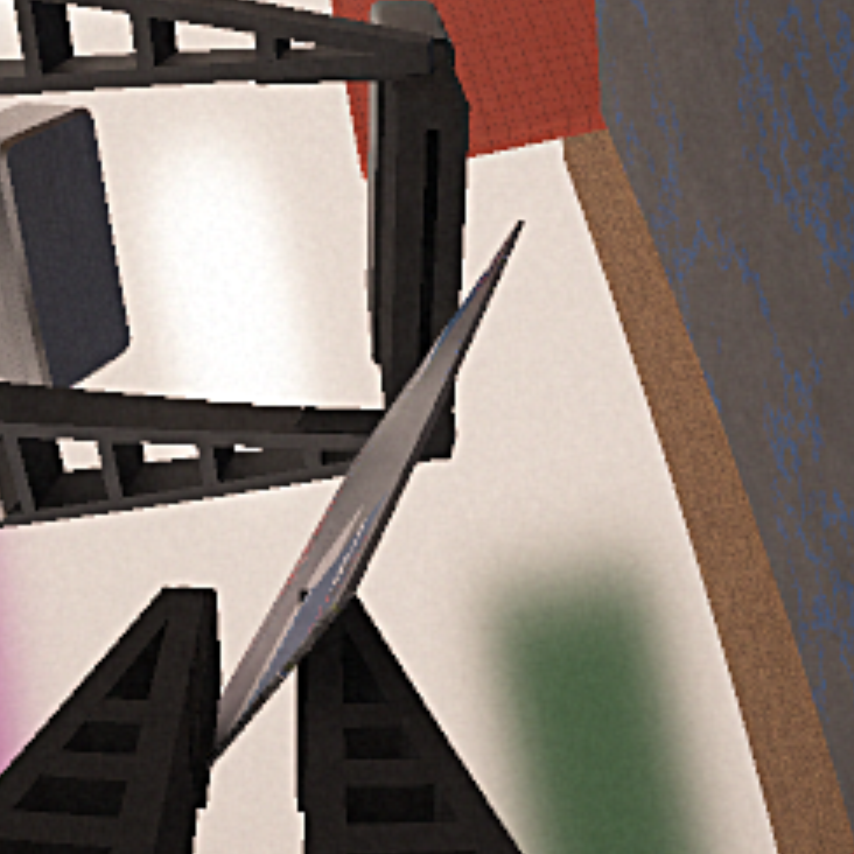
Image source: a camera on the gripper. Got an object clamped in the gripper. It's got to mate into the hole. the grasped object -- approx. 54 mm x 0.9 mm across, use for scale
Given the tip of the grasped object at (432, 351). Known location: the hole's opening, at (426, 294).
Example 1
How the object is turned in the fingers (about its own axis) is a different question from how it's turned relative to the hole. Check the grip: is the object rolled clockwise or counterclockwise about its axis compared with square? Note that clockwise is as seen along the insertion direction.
clockwise
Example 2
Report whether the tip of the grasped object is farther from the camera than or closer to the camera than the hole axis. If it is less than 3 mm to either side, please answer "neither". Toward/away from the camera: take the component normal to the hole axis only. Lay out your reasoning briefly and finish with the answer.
Leading end at (432, 351), hole at (426, 294)
Gap along the axis ≈ 6.4 mm
Pushed straight in, it lands at (429, 332)
Its miss has a component of 37.9 px farther from the camera
Scale that way ≈ 5.5 px/mm
Offset = 37.9 / 5.5 = 6.9 mm
Final answer: farther
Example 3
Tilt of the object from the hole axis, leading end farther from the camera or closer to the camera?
farther
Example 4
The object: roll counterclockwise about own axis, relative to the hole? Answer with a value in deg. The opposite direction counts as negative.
-28
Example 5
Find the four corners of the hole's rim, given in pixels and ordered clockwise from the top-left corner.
(426, 131), (440, 131), (426, 438), (414, 438)
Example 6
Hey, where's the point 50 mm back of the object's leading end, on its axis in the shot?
(335, 538)
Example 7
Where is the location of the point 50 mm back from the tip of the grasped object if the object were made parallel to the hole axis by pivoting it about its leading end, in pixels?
(466, 552)
